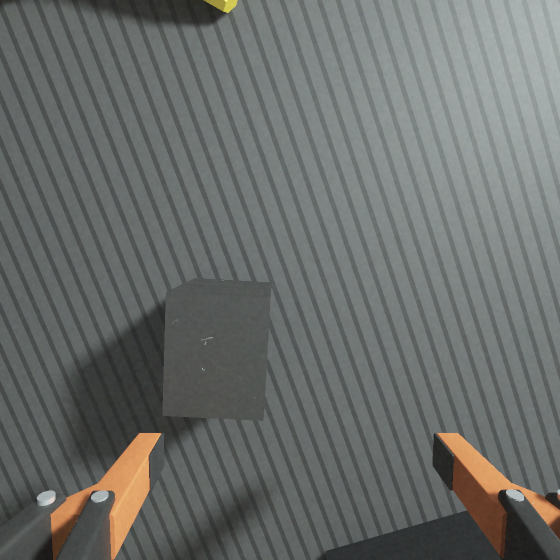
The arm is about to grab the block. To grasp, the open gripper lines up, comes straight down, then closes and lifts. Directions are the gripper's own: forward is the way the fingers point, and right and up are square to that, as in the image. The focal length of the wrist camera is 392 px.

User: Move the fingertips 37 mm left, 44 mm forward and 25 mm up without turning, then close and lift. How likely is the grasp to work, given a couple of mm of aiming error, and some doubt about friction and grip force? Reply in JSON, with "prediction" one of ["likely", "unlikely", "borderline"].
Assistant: {"prediction": "likely"}
